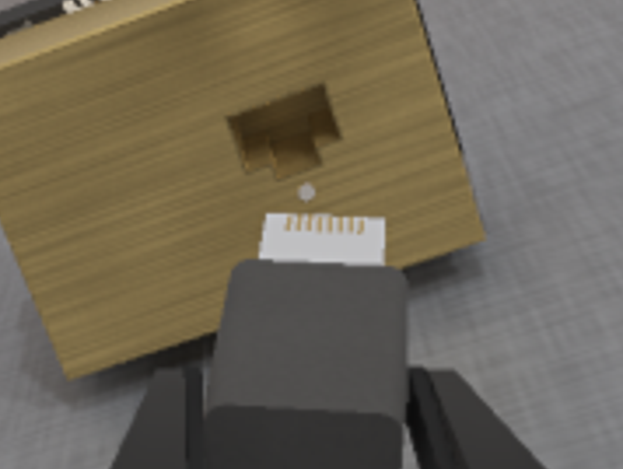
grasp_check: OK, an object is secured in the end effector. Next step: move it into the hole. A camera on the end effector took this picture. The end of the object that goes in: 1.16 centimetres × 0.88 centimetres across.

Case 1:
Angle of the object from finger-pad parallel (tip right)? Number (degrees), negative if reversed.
7

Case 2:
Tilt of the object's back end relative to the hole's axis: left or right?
left

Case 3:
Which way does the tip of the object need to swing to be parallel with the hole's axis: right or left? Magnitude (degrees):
left, 8°

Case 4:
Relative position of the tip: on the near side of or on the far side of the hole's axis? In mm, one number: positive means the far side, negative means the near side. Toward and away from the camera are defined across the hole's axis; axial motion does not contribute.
-0.2

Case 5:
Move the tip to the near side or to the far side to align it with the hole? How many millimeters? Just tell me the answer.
far side, 0.2 mm

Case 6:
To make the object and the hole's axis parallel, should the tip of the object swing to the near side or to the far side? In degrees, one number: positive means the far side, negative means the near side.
4

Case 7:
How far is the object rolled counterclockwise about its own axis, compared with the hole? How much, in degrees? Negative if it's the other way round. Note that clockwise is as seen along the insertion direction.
-20

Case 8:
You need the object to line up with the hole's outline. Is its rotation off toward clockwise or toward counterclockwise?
It's off toward clockwise.

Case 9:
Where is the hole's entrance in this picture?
[284, 128]

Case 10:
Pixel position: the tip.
[324, 245]

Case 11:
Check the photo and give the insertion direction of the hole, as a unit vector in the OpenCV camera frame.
[0.00, -0.43, 0.90]

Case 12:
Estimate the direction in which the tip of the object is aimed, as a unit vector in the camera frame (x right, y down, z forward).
[0.12, -0.52, 0.84]

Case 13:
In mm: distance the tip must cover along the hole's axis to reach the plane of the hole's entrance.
43.9 mm

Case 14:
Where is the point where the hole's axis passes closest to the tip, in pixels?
[311, 249]

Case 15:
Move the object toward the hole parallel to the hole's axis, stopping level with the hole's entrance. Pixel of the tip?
[295, 124]
